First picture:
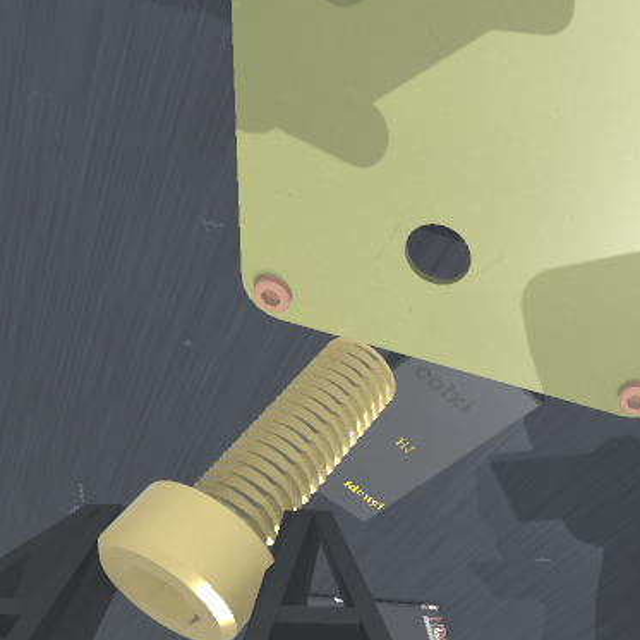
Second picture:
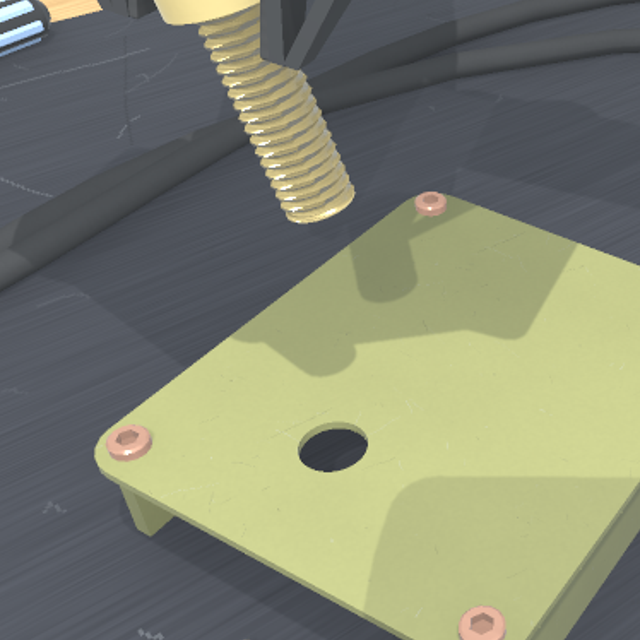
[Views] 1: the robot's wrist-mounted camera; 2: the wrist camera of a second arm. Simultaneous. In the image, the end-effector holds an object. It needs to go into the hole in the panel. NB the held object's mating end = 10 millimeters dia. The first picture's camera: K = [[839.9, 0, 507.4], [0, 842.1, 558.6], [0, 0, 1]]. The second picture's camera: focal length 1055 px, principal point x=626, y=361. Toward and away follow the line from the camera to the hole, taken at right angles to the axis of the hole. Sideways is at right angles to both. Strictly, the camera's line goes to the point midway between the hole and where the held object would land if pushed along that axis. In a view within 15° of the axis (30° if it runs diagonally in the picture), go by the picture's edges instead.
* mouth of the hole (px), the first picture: x=437, y=255
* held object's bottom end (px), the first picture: x=361, y=370
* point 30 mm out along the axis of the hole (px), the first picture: x=392, y=383
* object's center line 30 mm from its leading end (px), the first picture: x=203, y=548
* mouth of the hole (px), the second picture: x=333, y=446
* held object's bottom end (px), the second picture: x=321, y=205
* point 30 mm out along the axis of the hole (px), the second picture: x=303, y=293
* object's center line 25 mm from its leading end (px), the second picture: x=240, y=26
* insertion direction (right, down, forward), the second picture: [-0.05, 0.74, 0.67]
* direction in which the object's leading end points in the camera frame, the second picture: [0.22, 0.77, 0.60]
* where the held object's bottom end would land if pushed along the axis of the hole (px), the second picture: x=355, y=406
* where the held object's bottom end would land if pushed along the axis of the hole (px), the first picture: x=428, y=200

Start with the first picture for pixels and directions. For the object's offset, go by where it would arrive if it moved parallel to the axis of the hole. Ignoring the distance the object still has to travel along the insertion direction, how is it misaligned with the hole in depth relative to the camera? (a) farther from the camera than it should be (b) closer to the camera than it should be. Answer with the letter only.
b

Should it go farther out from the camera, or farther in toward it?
Farther out from the camera, 8.0 mm.

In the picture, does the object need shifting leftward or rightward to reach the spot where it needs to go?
It needs shifting rightward.

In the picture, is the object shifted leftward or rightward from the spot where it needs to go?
It's shifted leftward.

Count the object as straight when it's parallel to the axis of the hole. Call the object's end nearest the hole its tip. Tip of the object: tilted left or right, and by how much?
Right by 15°

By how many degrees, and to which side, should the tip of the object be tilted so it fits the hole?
15° to the left

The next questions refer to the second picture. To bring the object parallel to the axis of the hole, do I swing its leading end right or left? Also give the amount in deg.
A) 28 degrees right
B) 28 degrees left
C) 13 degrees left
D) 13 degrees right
C

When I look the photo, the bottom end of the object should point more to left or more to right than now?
left
